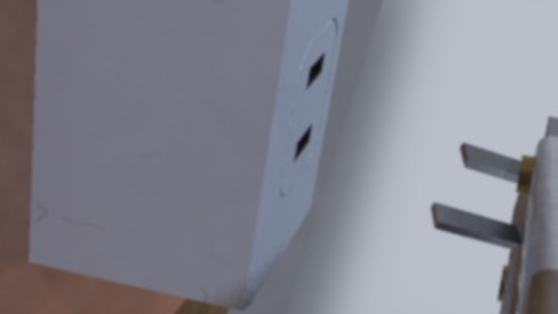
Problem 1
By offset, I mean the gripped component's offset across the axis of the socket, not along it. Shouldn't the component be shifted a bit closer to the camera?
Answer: Yes
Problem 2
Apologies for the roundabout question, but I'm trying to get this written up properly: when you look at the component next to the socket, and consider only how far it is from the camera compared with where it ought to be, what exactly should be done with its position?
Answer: Move it closer to the camera
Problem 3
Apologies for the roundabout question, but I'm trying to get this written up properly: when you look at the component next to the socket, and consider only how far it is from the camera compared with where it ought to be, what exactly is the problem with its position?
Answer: It's too far from the camera
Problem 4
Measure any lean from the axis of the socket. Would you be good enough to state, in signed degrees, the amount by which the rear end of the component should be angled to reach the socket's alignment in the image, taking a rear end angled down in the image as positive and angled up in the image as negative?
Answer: -3°
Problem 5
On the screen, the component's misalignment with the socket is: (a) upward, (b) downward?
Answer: (b) downward
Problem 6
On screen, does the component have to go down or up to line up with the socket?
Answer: Up
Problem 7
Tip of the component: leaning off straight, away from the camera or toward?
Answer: Toward
